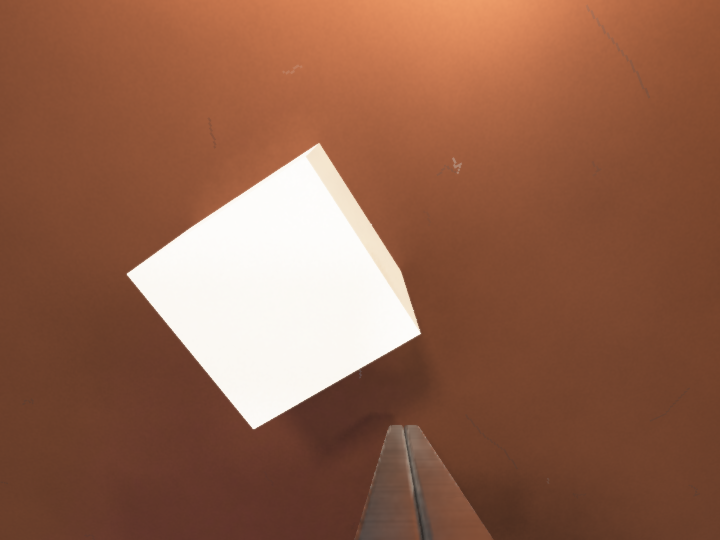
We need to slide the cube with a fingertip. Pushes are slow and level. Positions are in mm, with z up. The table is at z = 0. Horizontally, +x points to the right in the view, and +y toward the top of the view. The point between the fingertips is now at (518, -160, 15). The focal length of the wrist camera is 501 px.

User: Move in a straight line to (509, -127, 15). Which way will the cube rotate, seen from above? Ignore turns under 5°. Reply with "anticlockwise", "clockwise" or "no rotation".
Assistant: anticlockwise
